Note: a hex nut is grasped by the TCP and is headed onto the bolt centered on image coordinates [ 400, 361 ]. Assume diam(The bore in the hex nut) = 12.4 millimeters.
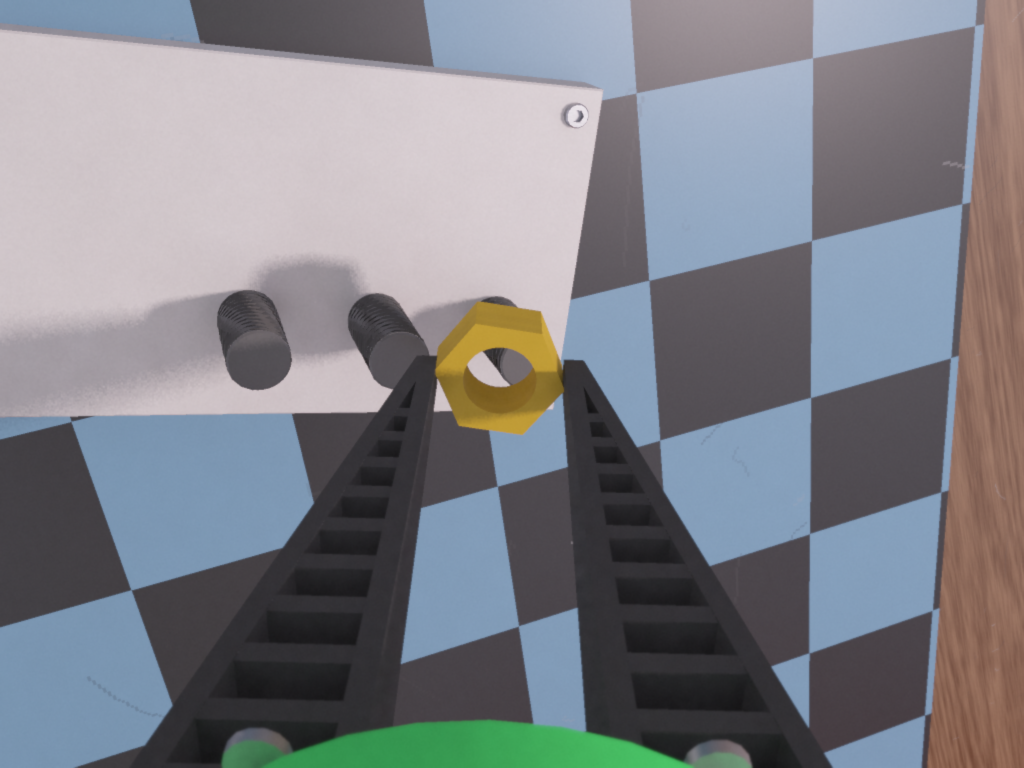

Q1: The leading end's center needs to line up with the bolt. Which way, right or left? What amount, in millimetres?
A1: Left, 14.9 mm
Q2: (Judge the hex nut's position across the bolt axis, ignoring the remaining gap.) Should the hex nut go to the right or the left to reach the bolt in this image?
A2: The left
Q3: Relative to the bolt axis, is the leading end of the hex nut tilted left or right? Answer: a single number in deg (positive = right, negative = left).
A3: 18.4
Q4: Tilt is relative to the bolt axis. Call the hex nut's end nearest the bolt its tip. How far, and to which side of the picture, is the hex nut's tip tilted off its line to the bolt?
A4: 18.4° to the right
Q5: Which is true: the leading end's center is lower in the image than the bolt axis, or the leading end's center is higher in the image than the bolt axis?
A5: Higher
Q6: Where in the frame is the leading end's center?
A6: (500, 355)
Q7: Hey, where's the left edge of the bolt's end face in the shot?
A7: (369, 365)
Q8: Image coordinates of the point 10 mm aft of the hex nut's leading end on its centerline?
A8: (499, 380)
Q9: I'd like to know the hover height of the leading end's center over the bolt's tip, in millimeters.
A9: 15.2 mm
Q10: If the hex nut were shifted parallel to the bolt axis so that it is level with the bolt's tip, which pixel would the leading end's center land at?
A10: (476, 325)
